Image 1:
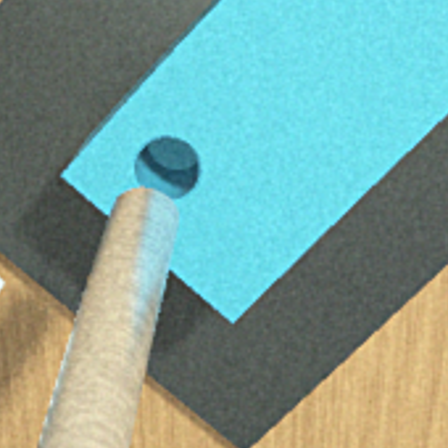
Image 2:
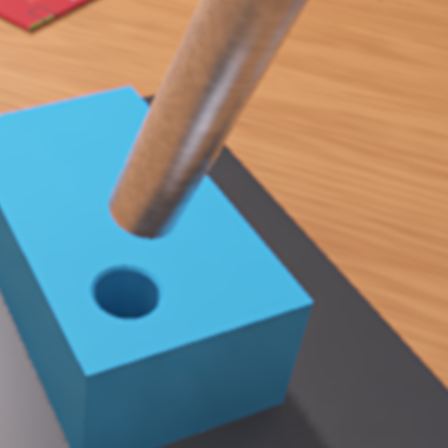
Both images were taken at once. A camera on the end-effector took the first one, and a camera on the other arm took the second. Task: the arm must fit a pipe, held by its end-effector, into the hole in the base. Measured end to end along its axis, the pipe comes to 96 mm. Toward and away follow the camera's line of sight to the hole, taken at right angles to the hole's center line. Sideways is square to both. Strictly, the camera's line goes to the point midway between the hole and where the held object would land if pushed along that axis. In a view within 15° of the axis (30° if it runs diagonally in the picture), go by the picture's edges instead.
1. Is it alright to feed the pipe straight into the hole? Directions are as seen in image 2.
Not yet. Tilt the pipe's back end 14.4° left and 8.6° away from the camera, pivoting on its tip. Shift the pipe 1.2 mm left and 1.8 mm away from the camera. Then slide it straight in.
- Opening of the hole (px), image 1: (166, 170)
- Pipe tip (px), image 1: (145, 217)
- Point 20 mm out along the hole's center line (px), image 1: (153, 209)
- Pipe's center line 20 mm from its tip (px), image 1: (119, 307)
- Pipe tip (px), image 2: (142, 209)
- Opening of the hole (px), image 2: (127, 291)
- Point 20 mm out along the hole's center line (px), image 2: (135, 190)
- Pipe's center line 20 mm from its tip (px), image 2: (196, 108)
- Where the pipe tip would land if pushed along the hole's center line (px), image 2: (134, 301)
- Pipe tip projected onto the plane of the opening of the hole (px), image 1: (158, 180)

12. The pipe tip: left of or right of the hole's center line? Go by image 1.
Left

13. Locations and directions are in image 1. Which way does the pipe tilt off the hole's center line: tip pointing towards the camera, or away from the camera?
Towards

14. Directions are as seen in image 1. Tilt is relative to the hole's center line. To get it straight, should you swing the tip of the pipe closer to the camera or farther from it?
farther
